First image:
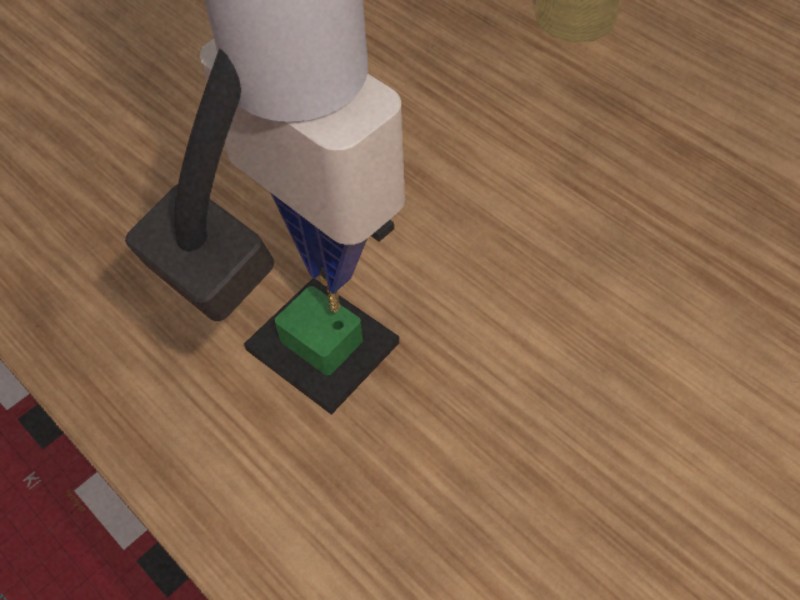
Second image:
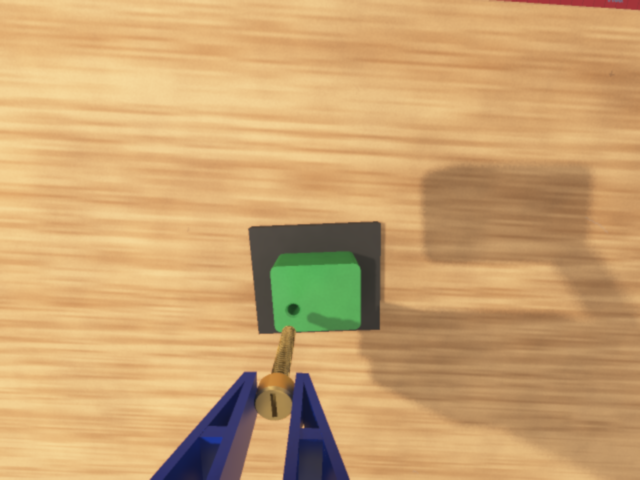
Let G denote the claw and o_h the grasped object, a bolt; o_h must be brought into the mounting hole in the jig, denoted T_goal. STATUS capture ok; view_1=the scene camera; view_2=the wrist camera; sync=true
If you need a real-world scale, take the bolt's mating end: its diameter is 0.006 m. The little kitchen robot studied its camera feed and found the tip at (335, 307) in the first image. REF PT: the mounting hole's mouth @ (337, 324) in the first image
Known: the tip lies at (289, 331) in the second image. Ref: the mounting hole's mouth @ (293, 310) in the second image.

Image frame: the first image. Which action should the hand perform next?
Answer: It's lined up and straight, so push it straight in.
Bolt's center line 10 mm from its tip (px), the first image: (333, 298)
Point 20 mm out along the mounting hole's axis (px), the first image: (334, 305)
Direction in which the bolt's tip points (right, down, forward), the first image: [0.03, 0.56, 0.83]
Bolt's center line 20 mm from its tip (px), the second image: (281, 366)
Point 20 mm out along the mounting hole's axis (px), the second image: (288, 334)
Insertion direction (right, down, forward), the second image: [0.00, -0.20, 0.98]
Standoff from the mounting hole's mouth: 1.8 cm
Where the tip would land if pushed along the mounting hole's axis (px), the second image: (293, 310)
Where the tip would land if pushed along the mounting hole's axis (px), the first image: (337, 324)
